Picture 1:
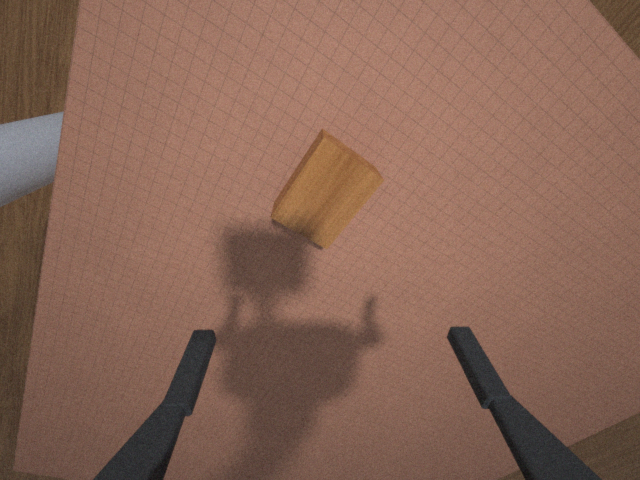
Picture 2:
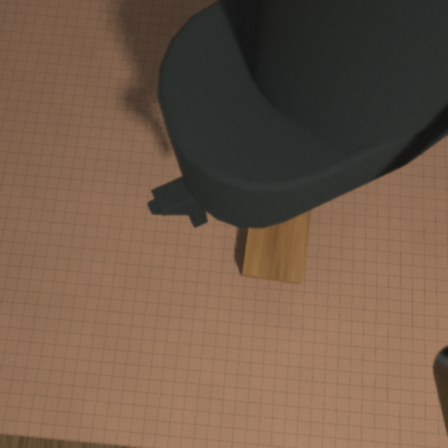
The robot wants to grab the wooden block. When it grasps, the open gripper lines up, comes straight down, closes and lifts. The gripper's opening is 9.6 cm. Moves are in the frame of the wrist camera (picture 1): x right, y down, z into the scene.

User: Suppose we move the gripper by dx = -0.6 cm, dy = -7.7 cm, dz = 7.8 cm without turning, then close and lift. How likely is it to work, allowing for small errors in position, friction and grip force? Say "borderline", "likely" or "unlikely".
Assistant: likely
